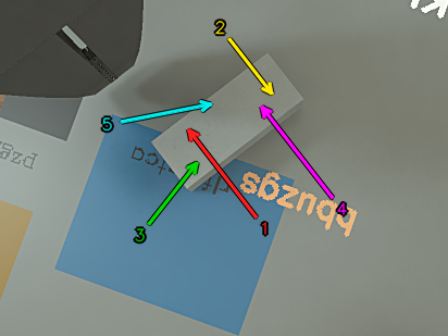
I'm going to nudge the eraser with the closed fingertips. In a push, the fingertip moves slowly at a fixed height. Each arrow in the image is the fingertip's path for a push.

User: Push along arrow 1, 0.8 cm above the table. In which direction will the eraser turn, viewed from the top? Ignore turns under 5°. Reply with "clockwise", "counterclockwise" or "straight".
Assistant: clockwise
